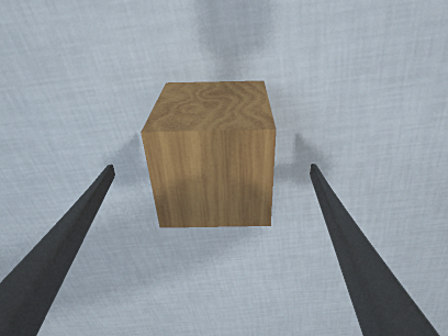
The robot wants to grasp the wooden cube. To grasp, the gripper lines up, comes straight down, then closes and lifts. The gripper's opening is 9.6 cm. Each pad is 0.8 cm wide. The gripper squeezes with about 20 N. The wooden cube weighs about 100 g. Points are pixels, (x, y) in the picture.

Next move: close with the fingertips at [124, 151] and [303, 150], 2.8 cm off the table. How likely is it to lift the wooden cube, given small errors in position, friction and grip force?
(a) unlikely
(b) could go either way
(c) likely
c
